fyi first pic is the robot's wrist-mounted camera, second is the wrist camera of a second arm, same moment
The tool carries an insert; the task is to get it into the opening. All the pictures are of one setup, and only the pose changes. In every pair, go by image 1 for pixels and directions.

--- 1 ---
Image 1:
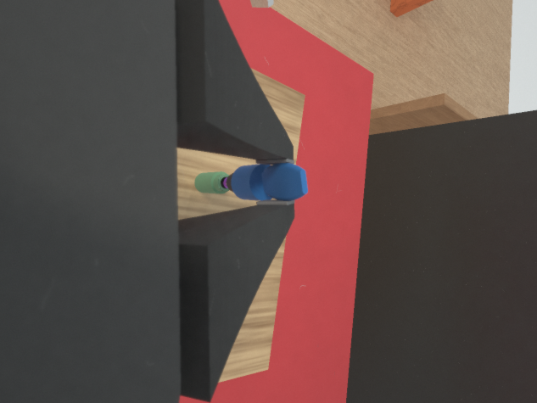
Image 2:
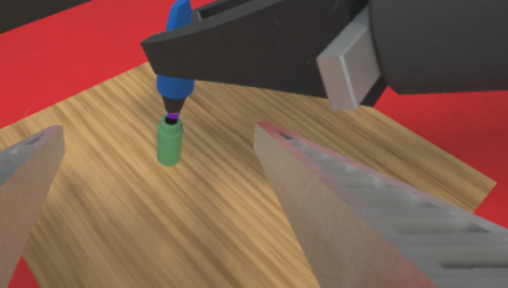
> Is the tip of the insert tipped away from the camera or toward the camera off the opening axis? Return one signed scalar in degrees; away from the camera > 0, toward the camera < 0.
0

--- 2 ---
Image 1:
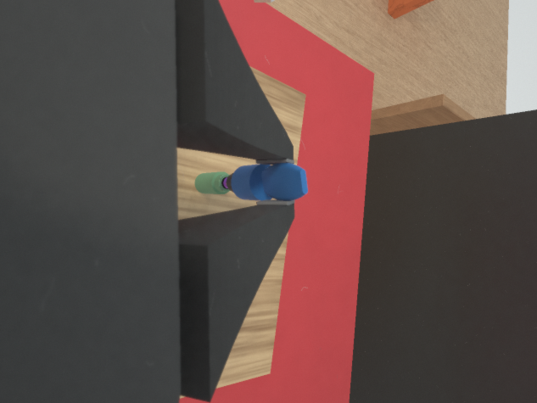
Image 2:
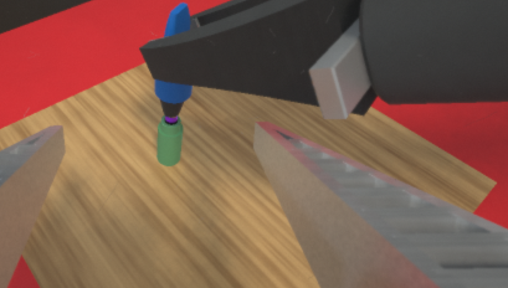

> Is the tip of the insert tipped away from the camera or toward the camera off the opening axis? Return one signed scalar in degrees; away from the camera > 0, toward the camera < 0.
0
